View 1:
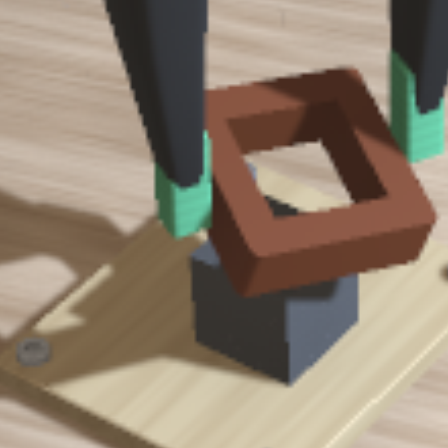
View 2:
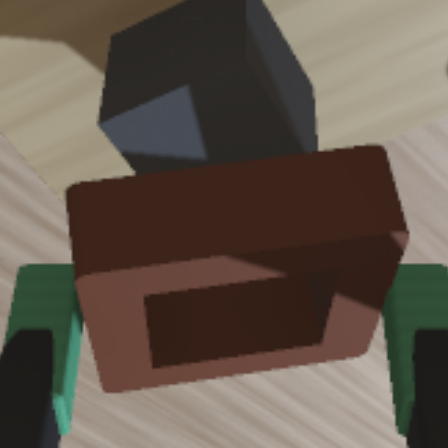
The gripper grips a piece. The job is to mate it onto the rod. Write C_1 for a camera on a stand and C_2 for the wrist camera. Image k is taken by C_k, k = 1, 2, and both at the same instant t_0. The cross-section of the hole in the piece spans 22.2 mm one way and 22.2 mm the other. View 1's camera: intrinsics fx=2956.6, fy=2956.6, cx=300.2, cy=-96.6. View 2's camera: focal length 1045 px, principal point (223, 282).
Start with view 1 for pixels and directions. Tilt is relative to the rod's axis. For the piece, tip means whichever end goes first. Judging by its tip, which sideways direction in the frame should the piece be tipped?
Right
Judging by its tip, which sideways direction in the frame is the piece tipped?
Left
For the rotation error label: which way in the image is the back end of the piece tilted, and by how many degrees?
Right, 16°
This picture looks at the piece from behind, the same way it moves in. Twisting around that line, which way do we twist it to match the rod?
Counterclockwise.
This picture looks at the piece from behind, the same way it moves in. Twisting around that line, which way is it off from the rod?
Clockwise.
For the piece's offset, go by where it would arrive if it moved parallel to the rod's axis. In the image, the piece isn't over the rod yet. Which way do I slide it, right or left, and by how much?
Left, 3.3 mm
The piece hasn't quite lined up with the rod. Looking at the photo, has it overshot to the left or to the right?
It has overshot to the right.
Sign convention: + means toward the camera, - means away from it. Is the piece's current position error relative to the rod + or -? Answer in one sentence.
The error is +.
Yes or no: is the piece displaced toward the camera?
Yes
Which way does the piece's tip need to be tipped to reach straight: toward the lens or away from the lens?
Toward the lens, by 12°.
